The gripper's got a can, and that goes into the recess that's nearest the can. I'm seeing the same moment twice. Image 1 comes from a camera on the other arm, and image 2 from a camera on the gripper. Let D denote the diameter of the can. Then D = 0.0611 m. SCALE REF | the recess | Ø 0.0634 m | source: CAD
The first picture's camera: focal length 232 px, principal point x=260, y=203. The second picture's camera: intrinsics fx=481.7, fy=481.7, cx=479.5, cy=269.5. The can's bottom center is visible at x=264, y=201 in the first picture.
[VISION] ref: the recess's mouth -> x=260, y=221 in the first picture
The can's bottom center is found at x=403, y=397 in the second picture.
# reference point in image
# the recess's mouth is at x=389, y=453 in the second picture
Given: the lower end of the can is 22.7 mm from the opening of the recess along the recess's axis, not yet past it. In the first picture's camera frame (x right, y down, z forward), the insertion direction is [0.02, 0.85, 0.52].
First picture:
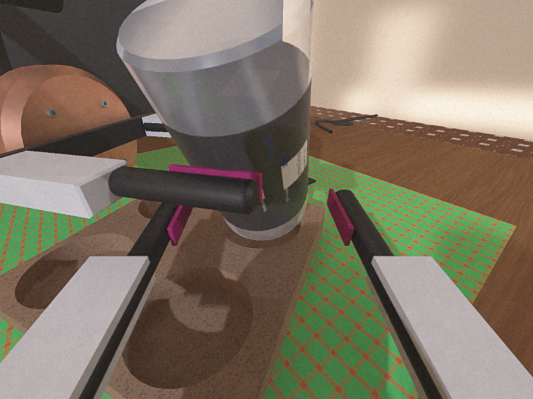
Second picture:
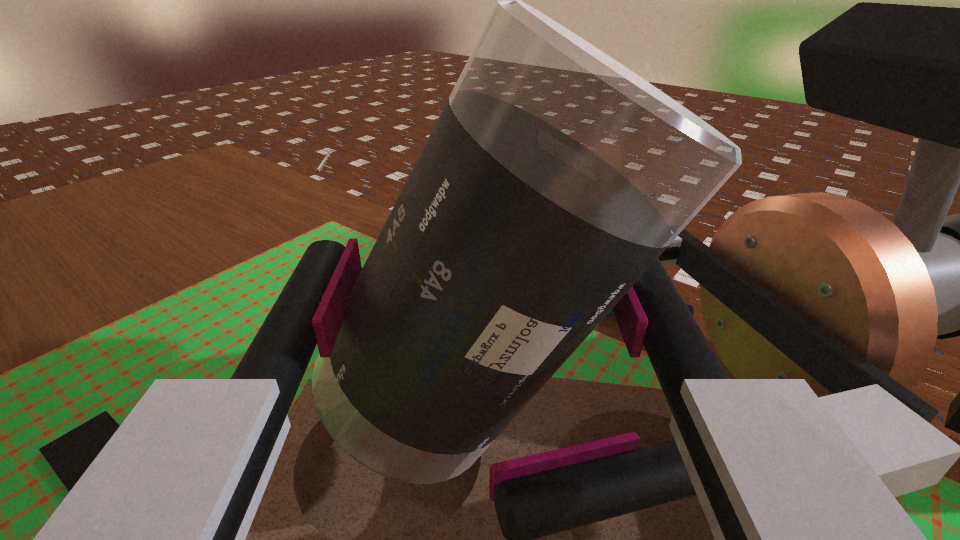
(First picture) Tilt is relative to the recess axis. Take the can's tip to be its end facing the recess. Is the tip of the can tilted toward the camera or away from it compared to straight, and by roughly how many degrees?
Away from the camera, 28°
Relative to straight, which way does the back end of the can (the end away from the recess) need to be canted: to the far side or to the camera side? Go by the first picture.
Far side
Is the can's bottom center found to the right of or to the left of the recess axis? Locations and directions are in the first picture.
right
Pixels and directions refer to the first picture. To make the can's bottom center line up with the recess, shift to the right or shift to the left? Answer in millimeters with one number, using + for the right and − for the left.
-2.9
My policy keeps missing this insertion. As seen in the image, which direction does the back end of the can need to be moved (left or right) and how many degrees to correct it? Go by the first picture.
Right, 8 degrees
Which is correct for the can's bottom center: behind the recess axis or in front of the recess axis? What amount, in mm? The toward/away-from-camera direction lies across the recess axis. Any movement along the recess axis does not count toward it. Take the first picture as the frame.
in front, 7.3 mm
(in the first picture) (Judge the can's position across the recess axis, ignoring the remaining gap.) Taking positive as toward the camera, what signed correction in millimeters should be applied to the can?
-7.3 mm
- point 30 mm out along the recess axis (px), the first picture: x=259, y=188
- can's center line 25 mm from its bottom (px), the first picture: x=258, y=181
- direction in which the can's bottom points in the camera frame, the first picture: [0.15, 0.50, 0.85]
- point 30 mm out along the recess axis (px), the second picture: x=379, y=393
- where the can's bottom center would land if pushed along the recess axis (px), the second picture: x=409, y=441
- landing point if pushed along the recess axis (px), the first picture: x=264, y=226
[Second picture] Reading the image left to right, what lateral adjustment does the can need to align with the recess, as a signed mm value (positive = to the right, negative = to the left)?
-7.3 mm
